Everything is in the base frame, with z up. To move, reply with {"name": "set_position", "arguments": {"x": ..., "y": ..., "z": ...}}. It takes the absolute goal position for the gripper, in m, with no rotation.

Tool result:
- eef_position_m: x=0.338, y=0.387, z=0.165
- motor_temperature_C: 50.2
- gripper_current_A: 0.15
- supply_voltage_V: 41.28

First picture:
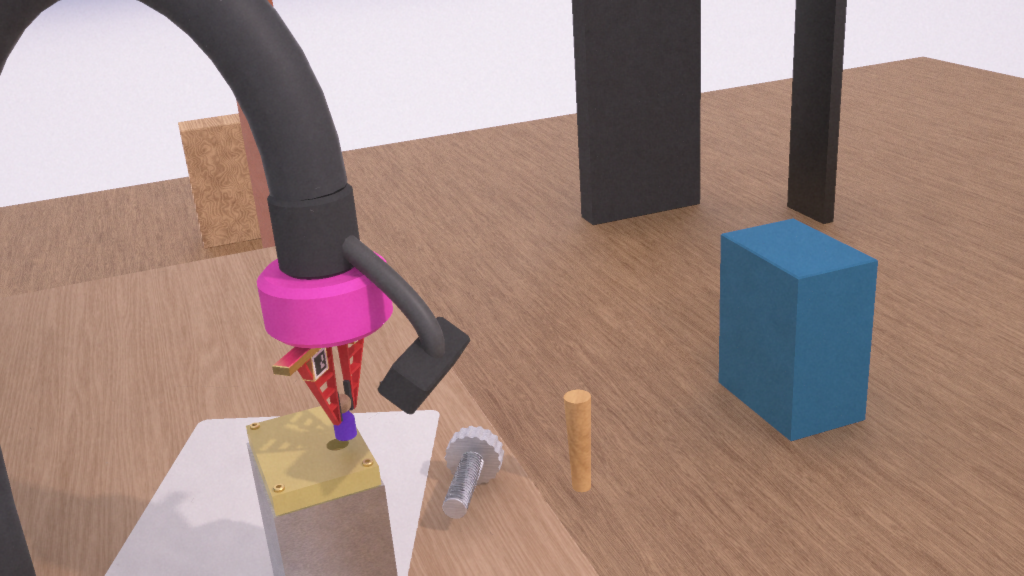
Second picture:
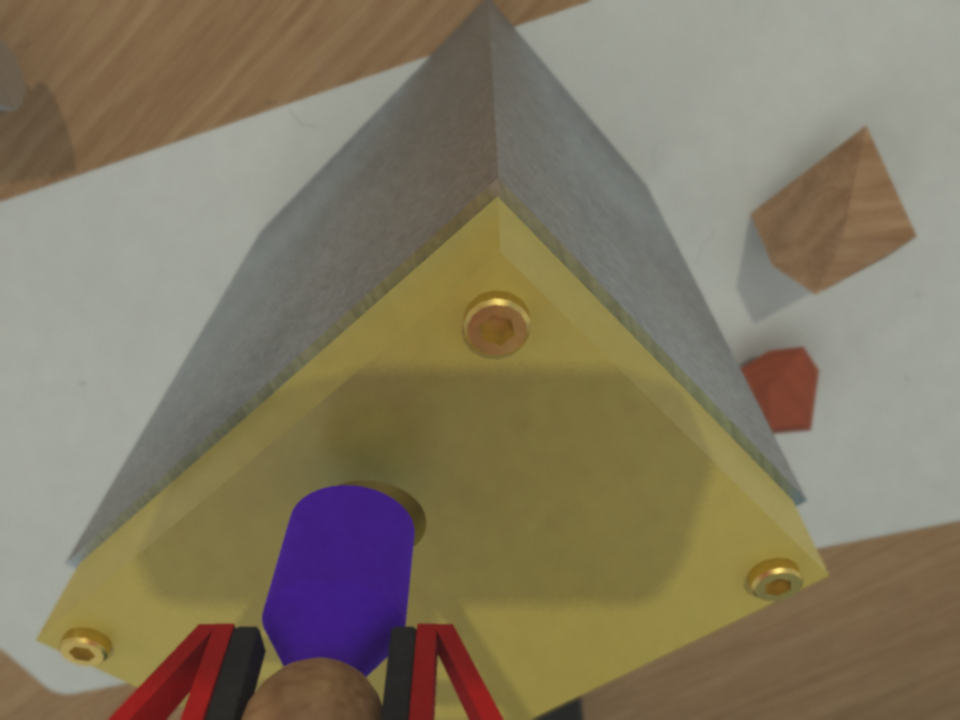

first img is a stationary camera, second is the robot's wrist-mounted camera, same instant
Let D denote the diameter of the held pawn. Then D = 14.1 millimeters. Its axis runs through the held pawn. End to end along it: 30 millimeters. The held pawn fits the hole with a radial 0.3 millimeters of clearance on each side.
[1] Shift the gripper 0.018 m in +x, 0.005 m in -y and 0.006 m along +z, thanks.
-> {"name": "set_position", "arguments": {"x": 0.356, "y": 0.382, "z": 0.171}}
